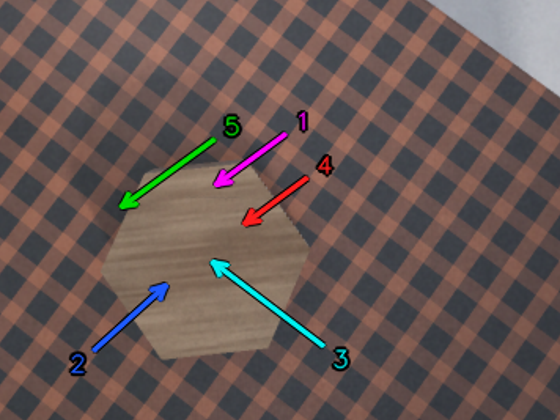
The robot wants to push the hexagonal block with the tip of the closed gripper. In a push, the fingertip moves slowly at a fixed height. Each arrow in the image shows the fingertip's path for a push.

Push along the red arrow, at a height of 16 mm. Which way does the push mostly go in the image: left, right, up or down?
left

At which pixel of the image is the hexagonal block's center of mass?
(207, 251)

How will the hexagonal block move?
It slides along with almost no turn.
